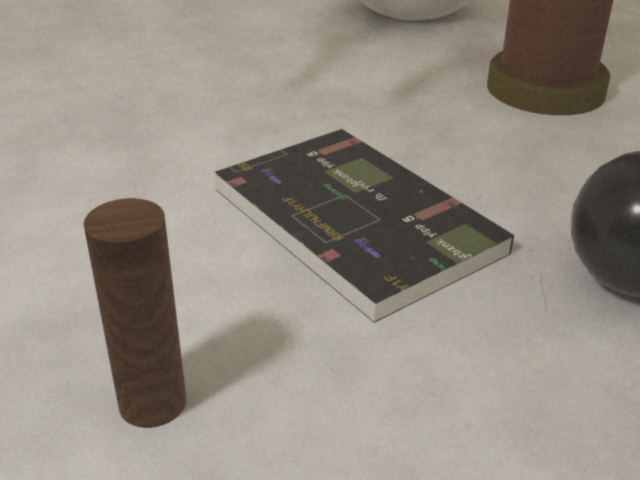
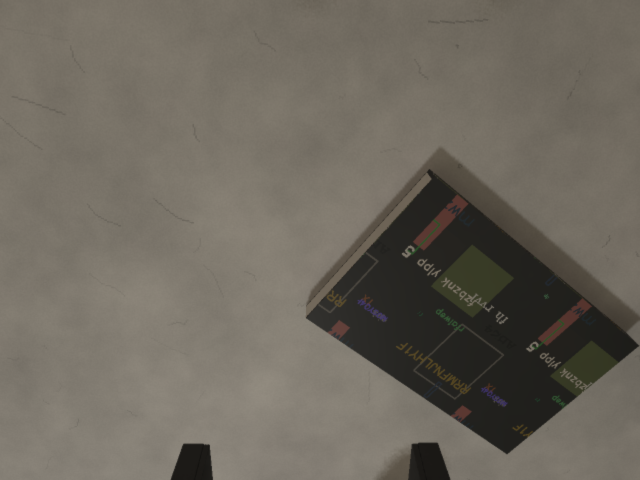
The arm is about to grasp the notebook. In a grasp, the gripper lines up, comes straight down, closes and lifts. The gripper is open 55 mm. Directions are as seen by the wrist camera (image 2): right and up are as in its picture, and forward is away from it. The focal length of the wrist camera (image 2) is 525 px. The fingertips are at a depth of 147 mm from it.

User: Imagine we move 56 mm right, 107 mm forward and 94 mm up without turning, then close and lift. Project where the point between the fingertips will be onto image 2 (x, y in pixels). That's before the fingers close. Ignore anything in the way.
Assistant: [429, 178]

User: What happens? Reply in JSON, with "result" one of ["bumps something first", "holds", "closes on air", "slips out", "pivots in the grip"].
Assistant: {"result": "slips out"}
